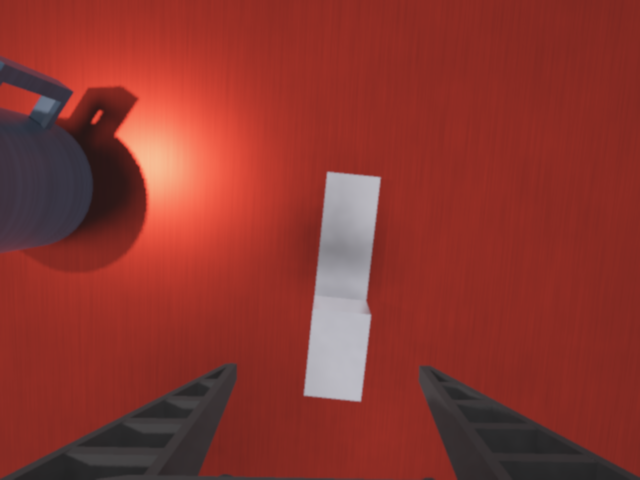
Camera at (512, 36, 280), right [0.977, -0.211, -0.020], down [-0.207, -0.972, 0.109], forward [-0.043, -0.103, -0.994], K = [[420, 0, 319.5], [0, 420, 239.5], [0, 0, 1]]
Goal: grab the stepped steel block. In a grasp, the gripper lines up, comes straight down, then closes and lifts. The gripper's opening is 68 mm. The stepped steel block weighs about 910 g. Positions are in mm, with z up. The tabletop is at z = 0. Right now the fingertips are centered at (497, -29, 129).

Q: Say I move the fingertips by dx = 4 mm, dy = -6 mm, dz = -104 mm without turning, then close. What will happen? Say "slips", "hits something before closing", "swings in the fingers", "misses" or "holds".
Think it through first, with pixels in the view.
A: Open fingertips: (282, 309) and (391, 310)
Their height above the table: 25 mm
Way in: clear.
The fingers overlap it by 21 mm from their tips.
Width at the pads: 33 mm
Once gripped, the pads press on it head-on.
Weight: about 910 g
Center of mass: (339, 307), 1 mm horizontally from the middle of where it's gripped
The pads can hold that.
Answer: holds
